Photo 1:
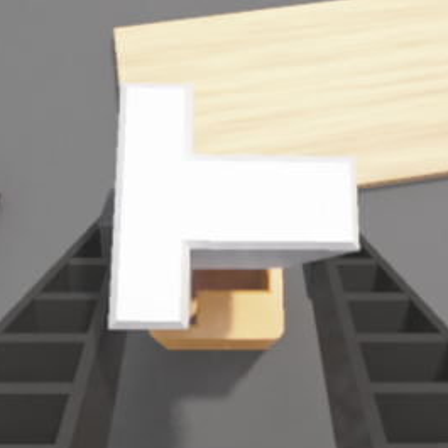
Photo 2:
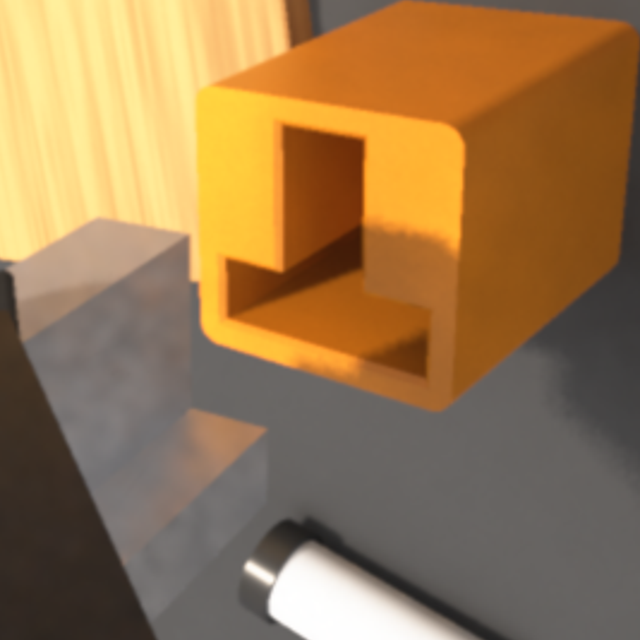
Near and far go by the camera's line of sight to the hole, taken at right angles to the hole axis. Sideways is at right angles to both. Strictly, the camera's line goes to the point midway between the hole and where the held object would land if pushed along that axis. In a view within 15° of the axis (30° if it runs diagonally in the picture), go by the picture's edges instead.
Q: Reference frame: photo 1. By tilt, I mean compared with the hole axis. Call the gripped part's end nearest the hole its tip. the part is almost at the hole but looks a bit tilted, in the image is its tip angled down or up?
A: its tip is angled up.
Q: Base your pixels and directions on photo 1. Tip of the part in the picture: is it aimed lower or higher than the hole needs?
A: higher
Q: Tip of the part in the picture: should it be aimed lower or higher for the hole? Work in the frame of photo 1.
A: lower
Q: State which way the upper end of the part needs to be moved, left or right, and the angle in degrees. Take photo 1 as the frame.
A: Left, 2 degrees
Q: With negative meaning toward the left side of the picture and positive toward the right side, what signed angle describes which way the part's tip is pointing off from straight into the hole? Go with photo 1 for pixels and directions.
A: -2°
